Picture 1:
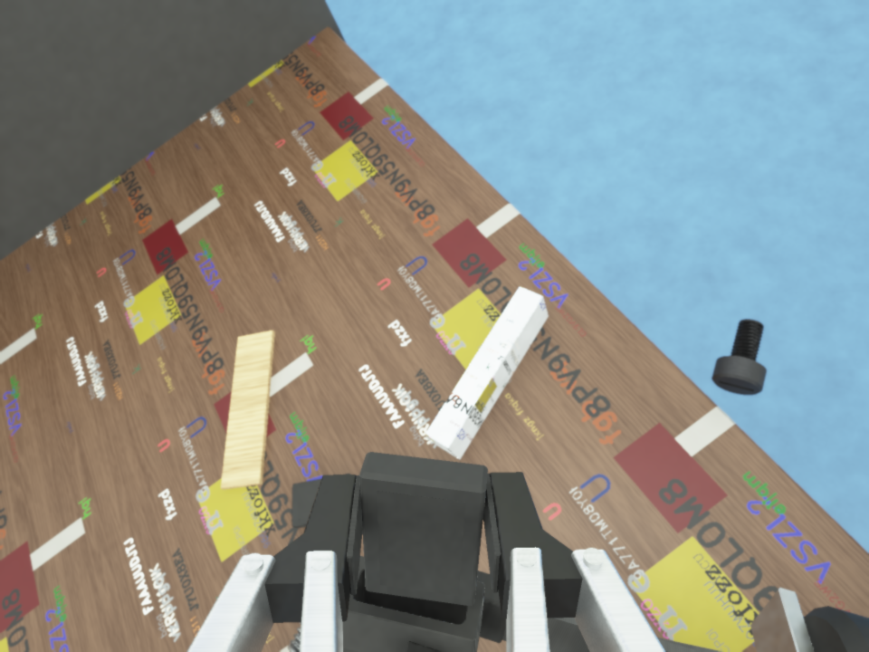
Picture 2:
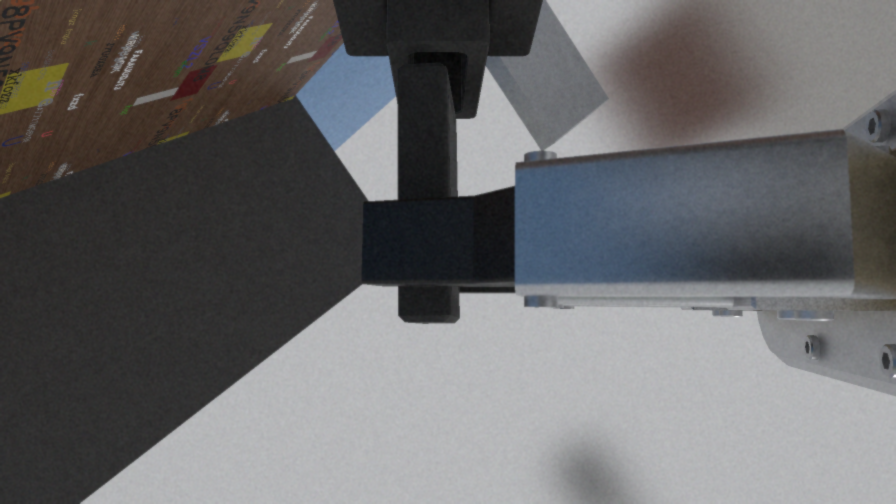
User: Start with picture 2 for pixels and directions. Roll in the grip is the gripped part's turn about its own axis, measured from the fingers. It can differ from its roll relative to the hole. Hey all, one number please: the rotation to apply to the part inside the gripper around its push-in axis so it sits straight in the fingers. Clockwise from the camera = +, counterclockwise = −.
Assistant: -9°
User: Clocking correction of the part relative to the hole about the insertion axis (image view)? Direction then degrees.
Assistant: CW 5 deg
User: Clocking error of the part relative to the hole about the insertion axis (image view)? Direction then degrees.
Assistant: CCW 5 deg
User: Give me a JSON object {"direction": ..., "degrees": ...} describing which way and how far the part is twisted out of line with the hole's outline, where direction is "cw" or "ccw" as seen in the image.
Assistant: {"direction": "ccw", "degrees": 5}
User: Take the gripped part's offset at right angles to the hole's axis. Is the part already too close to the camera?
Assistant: Yes
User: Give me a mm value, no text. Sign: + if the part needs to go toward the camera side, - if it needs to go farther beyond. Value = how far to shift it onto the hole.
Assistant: -2.6
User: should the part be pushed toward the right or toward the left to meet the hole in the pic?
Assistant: toward the right
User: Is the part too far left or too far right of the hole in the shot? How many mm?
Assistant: Left, 1.7 mm
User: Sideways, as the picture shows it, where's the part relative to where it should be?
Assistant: Too far left
